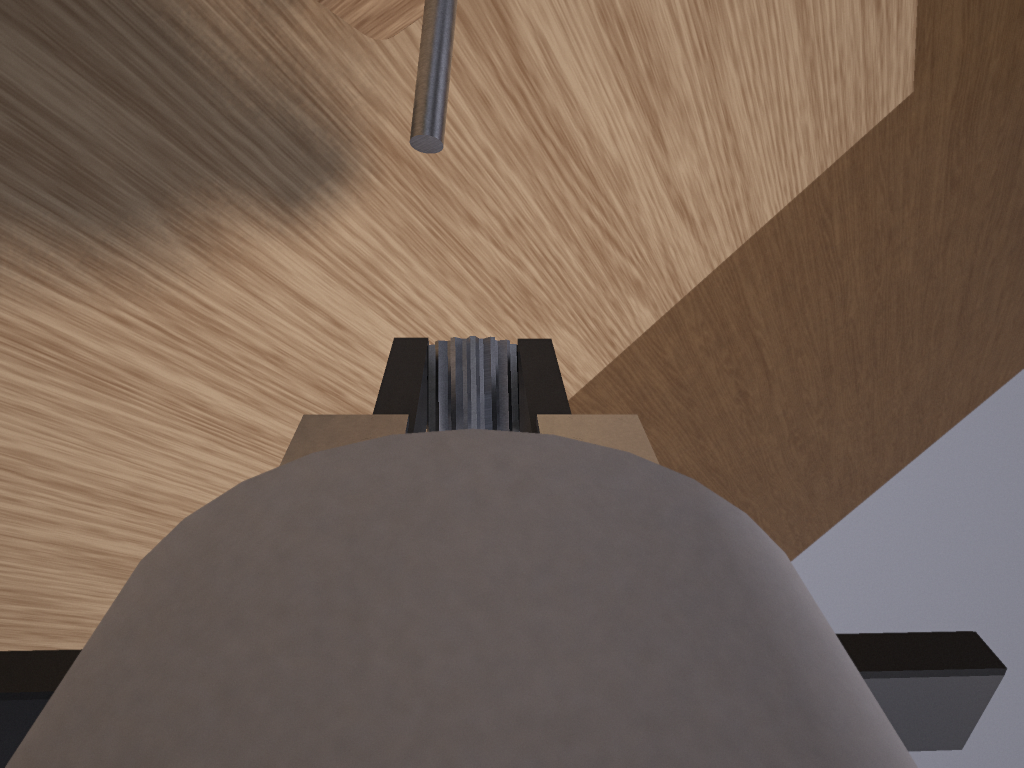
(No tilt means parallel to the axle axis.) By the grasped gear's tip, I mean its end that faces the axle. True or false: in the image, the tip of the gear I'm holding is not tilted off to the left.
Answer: False
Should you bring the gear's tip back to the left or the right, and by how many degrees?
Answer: The right, 5.3°
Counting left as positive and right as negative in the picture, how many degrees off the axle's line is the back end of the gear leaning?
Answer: -5.3°
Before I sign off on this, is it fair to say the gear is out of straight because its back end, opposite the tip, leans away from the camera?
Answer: No
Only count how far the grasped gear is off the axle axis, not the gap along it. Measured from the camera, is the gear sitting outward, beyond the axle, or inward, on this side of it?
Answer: Outward
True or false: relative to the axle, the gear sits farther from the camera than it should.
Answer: True
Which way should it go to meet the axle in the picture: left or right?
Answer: Left
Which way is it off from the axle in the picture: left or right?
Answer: Right
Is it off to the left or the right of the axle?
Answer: right
